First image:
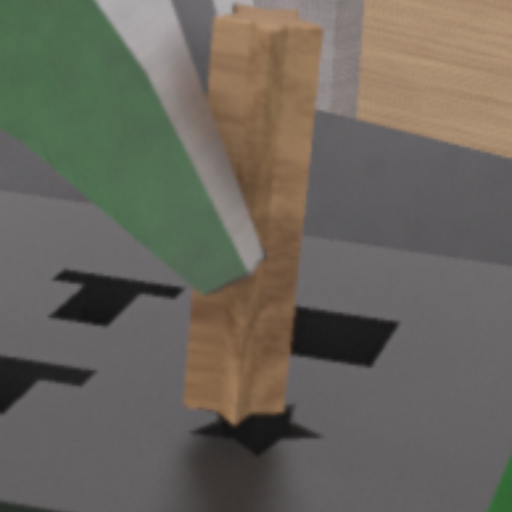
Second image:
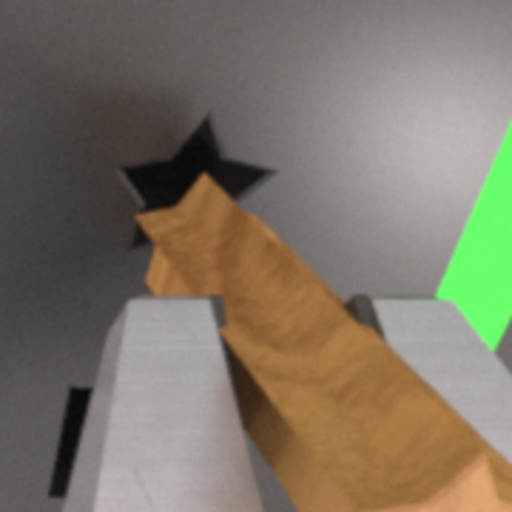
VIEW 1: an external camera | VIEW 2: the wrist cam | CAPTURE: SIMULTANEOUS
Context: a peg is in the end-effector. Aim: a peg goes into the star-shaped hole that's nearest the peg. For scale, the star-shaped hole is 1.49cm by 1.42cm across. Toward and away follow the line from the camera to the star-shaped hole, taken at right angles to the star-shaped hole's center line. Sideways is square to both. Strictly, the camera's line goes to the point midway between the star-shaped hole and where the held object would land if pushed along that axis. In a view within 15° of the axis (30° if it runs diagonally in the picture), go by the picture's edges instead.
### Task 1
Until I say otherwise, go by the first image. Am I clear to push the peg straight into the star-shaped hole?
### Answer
Not yet. Tilt the peg's rear end 3 degrees to the left, pivoting on its tip. Shift the peg 3 mm to the right and 1 mm toward the viewer. Then guide it straight in.
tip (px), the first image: (232, 403)
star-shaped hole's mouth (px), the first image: (256, 425)
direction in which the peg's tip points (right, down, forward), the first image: [-0.13, 0.89, 0.44]
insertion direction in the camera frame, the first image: [-0.08, 0.91, 0.42]
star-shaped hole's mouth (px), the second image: (190, 194)
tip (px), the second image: (190, 233)
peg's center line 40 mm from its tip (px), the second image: (388, 469)
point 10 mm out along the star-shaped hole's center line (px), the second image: (222, 238)
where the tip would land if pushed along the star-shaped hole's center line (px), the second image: (183, 222)
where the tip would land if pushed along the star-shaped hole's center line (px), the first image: (232, 422)
